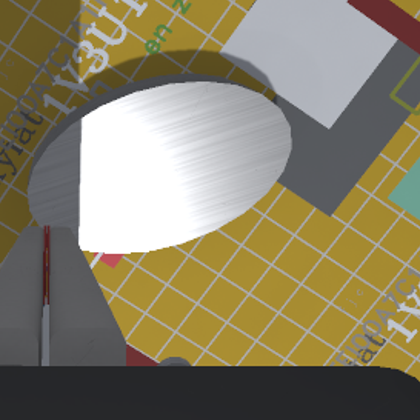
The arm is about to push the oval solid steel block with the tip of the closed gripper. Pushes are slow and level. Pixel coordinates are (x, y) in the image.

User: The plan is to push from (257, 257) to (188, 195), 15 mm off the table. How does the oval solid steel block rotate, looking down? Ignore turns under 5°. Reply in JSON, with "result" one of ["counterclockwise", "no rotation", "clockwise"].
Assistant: {"result": "no rotation"}
